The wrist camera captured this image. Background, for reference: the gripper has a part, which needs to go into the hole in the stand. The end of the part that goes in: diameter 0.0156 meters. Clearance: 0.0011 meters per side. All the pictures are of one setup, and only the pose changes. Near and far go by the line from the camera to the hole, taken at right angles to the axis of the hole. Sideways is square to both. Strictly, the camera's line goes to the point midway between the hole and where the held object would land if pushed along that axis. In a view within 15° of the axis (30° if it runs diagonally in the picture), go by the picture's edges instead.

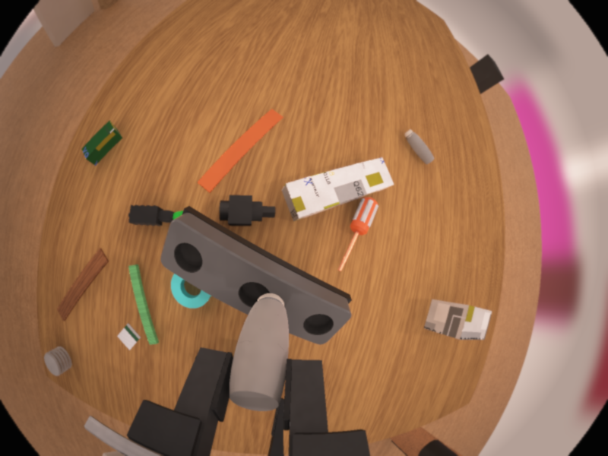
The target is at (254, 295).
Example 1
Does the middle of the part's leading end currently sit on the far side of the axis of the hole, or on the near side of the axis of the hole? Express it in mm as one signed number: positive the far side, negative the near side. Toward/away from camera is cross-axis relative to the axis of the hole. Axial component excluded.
2
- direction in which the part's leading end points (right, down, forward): [-0.01, -0.32, 0.95]
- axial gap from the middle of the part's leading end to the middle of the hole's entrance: 0 mm

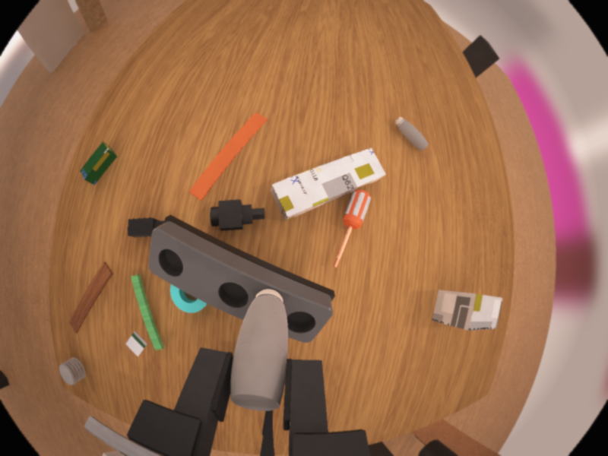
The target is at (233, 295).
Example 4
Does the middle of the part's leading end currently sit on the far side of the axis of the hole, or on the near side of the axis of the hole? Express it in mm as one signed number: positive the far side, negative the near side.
-9
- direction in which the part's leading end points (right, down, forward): [-0.03, -0.39, 0.92]
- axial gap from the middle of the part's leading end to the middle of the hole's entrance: 1 mm

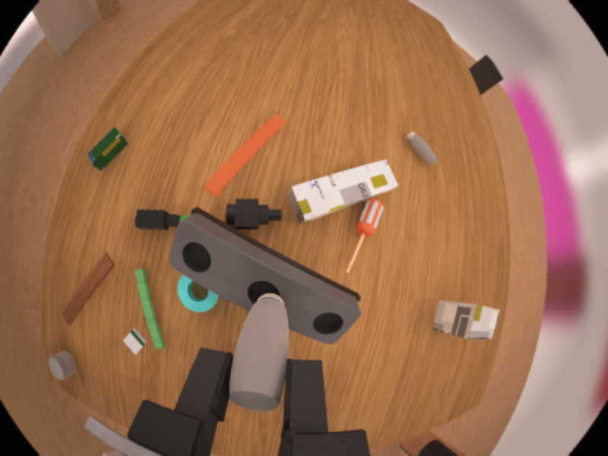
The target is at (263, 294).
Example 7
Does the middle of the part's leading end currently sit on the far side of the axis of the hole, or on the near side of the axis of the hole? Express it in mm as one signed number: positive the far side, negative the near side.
4
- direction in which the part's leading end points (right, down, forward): [-0.01, -0.32, 0.95]
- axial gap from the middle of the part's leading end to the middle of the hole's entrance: 0 mm

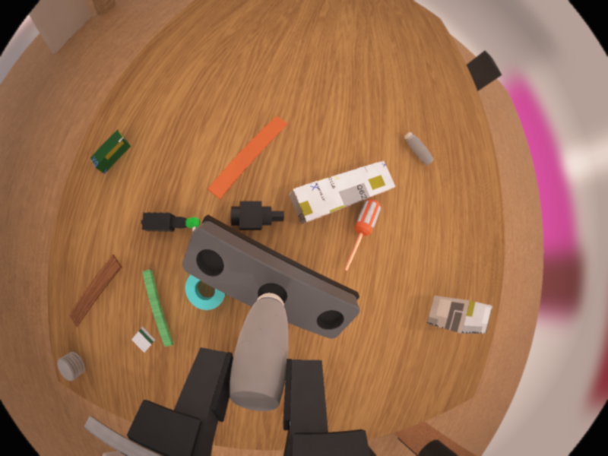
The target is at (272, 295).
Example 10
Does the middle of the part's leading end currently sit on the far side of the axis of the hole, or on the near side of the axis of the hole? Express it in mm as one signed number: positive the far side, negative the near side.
-3
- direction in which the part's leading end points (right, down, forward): [-0.02, -0.33, 0.94]
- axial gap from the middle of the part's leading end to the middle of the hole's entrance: 11 mm

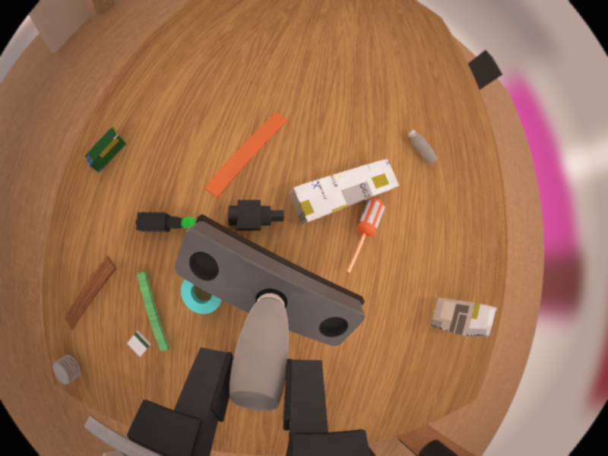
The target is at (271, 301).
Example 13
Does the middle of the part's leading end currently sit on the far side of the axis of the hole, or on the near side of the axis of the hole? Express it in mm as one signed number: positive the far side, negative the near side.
0
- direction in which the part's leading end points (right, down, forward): [-0.01, -0.32, 0.95]
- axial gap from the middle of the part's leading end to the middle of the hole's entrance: 1 mm

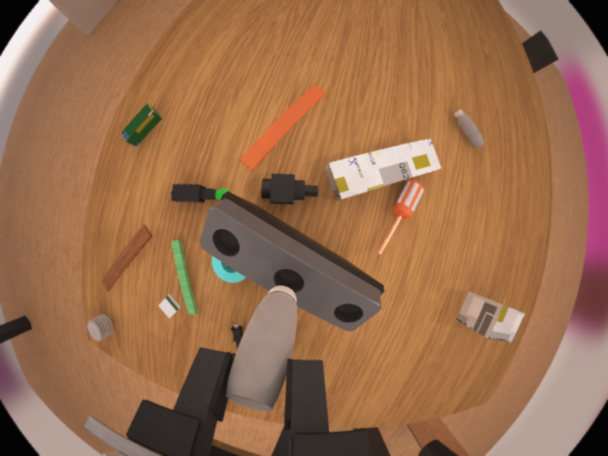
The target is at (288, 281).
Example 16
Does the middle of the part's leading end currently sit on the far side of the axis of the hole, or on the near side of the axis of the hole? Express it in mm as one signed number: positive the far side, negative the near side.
0
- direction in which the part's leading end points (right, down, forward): [0.15, -0.46, 0.87]
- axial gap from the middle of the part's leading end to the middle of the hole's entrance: 11 mm

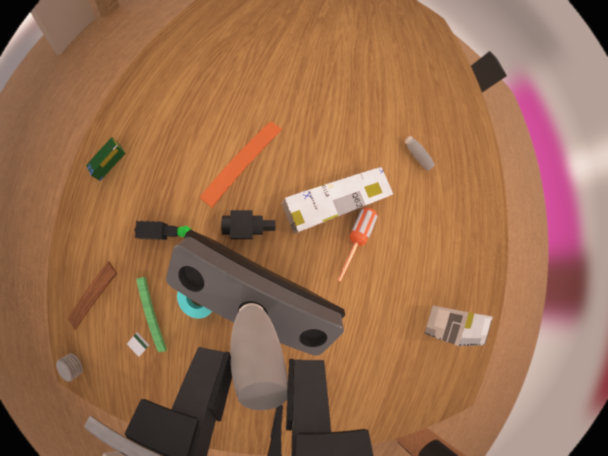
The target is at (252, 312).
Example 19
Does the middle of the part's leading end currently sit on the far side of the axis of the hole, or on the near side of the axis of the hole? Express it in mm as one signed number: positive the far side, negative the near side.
-4
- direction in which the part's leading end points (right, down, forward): [-0.27, -0.15, 0.95]
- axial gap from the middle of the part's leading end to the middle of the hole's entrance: 5 mm

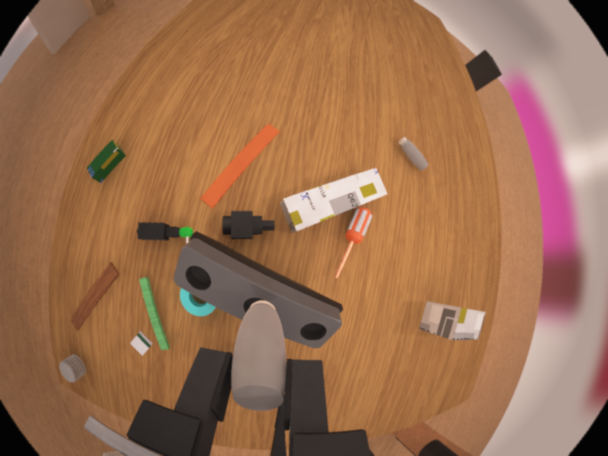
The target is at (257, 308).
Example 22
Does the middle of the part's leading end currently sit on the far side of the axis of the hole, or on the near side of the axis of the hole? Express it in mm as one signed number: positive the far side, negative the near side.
-11
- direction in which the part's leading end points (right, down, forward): [-0.13, -0.20, 0.97]
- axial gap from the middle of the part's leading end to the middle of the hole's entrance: 12 mm
